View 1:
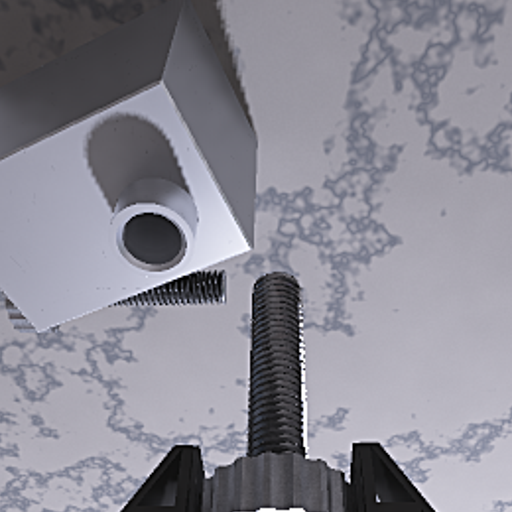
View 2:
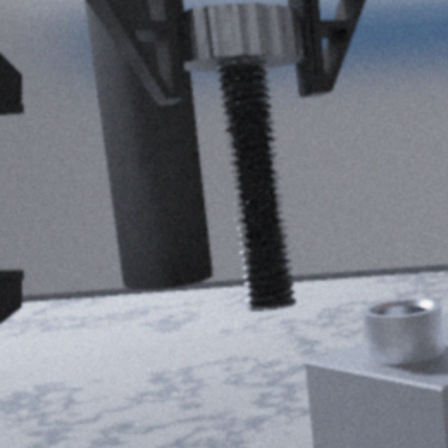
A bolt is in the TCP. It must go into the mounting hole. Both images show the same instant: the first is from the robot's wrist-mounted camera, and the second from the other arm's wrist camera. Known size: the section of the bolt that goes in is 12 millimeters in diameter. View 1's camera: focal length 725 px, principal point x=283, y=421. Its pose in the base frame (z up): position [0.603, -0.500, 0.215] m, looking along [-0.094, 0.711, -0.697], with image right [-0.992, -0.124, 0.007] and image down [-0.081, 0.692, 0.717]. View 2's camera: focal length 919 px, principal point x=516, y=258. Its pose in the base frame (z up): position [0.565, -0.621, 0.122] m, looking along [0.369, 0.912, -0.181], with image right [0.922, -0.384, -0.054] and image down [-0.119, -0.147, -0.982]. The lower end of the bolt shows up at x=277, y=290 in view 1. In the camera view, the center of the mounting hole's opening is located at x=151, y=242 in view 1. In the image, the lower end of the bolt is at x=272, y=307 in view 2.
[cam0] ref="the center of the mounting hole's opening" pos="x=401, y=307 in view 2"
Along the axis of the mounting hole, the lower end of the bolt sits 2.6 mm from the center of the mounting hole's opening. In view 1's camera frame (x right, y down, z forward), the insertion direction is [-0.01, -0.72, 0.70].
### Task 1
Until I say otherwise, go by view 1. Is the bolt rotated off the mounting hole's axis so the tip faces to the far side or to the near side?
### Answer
near side

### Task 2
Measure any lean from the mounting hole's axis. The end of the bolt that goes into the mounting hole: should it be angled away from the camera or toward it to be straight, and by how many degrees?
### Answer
Away from the camera, 5.3°

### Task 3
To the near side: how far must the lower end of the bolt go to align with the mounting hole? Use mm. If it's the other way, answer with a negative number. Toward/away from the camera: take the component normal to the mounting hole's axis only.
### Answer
6.9

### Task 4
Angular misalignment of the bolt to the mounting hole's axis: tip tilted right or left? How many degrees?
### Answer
left, 0.6°

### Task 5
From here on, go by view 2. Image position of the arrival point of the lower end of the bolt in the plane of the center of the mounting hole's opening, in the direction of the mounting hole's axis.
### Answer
x=273, y=318

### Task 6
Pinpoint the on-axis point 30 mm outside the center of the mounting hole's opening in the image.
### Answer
x=392, y=185

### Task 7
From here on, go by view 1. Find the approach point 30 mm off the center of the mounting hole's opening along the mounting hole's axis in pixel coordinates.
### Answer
x=133, y=325

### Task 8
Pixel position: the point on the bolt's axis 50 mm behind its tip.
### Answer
x=277, y=463

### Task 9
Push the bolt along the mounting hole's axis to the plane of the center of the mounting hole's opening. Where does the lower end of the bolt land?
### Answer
x=277, y=283

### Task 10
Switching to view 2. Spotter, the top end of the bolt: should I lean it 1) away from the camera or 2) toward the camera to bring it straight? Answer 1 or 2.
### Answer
2

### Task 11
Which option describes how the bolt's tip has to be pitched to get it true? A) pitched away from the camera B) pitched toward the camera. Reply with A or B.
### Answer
A
